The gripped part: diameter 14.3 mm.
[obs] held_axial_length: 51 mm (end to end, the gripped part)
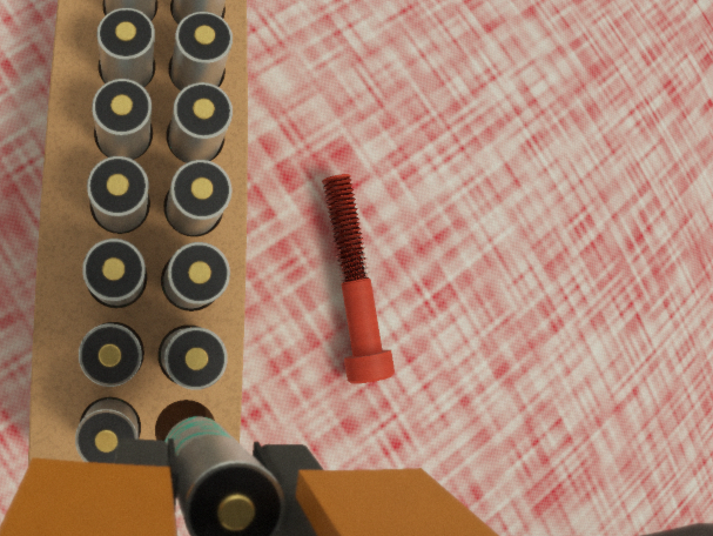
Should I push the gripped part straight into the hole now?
Yes. It's lined up and straight, so push it straight in.
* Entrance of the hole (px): (185, 430)
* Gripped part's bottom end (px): (197, 449)
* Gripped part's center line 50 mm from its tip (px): (235, 511)
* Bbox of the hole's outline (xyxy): [154, 399, 216, 460]
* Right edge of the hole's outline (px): (216, 429)
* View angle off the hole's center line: 9°

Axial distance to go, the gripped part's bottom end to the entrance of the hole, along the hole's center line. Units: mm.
Can't tell exactly from nearly end-on: roughly 24 to 43 mm. A look from the side would settle it.
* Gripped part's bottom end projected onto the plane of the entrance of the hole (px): (185, 428)
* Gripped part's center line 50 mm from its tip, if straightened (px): (229, 509)
